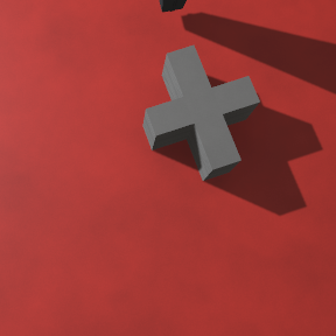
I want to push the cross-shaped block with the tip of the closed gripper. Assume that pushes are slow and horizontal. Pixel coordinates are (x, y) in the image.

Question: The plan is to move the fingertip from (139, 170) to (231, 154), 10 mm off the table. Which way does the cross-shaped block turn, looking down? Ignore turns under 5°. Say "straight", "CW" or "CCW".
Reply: CCW

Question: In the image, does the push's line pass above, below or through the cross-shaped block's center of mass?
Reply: Below it

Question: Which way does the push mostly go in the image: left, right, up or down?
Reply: right
